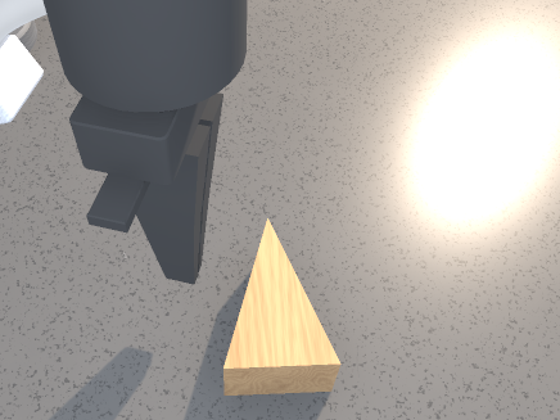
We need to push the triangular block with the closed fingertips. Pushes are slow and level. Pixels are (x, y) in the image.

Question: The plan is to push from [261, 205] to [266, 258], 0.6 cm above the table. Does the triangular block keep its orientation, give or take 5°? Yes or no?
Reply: Yes
